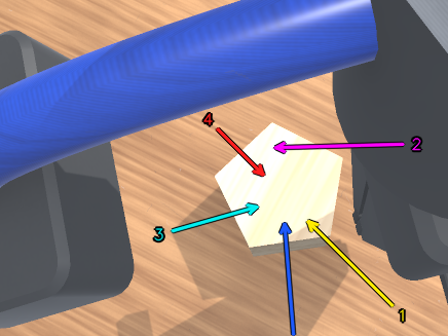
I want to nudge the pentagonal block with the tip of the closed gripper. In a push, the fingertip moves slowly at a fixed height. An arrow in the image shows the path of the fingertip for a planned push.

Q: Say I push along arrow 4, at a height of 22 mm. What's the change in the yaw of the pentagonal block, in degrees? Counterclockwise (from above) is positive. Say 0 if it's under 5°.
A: 0
